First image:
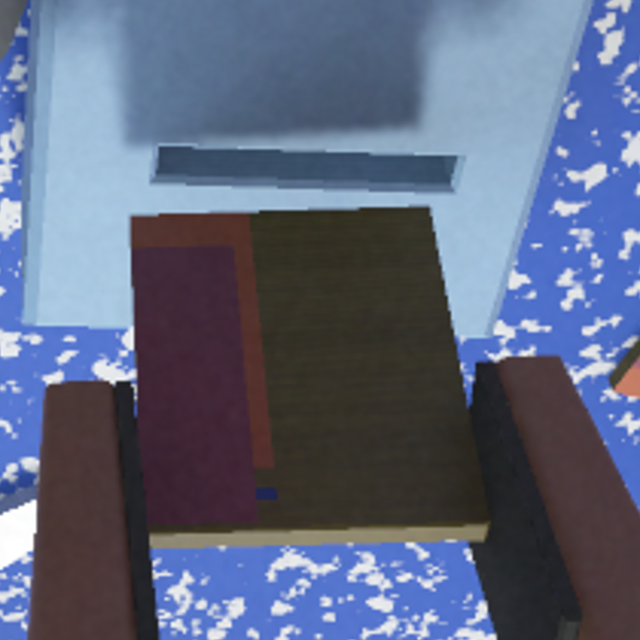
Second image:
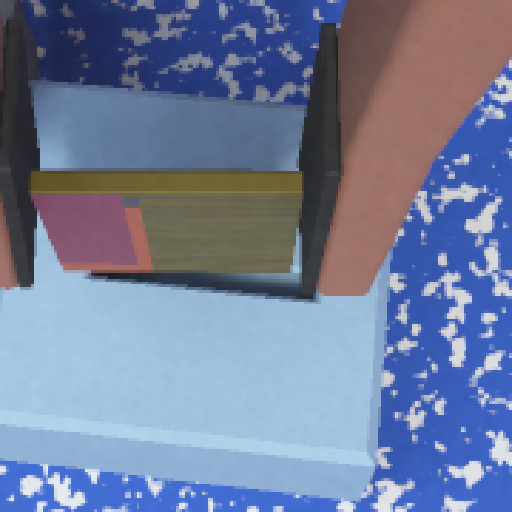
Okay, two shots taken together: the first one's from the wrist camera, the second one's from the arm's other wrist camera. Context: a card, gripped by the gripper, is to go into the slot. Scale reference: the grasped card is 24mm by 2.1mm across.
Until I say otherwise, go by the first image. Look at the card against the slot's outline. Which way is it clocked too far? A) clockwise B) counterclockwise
B
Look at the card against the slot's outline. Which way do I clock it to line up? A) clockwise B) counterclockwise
A
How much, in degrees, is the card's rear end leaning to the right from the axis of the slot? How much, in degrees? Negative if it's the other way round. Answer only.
-3
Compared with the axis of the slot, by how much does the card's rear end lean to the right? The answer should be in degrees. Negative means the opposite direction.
-3
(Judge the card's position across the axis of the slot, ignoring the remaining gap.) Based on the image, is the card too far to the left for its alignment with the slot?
Yes
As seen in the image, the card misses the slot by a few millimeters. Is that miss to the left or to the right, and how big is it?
To the left, 3.0 mm
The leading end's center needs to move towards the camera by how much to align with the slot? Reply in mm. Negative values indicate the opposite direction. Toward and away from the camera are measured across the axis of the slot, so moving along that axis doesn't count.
0.0
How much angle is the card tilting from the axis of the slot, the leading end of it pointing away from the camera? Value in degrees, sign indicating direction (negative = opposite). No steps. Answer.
-5
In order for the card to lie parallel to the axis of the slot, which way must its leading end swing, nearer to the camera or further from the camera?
Further
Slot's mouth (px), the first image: (307,169)
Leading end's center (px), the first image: (278,218)
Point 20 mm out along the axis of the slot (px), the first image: (339,328)
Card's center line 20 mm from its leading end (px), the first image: (300,406)
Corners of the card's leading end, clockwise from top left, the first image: (129,213), (429,204), (426,223), (129,232)
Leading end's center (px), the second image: (176,262)
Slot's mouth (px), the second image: (204,273)
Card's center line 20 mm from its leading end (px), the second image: (170,215)
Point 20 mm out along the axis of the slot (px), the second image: (206,209)
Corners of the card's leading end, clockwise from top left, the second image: (64,252), (290,253), (290,273), (63,271)
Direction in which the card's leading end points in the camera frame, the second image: [0.08, 0.27, 0.96]
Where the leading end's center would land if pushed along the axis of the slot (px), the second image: (176,279)
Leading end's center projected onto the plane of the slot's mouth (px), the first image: (271,177)
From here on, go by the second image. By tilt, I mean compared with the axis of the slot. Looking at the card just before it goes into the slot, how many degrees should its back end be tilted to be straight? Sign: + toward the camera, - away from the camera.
-6°
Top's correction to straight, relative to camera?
6° away from the camera.
